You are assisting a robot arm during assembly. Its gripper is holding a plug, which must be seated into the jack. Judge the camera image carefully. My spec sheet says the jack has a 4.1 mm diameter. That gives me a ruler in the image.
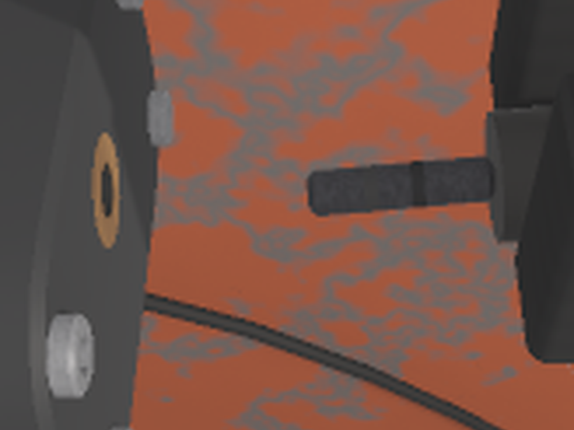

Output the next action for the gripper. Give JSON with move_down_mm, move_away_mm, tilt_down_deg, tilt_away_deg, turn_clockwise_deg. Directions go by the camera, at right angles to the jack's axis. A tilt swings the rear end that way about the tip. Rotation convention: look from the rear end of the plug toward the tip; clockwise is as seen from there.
{"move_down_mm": -0.3, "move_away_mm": -0.4, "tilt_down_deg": 5, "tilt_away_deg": 2, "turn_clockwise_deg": 0}
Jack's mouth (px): (106, 190)
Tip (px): (308, 194)
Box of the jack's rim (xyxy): [100, 162, 113, 218]
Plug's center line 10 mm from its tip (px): (440, 182)
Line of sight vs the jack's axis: 78°
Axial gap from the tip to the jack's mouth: 14.7 mm
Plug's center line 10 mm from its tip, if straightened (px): (441, 193)
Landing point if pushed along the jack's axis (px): (108, 195)
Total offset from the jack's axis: 0.5 mm
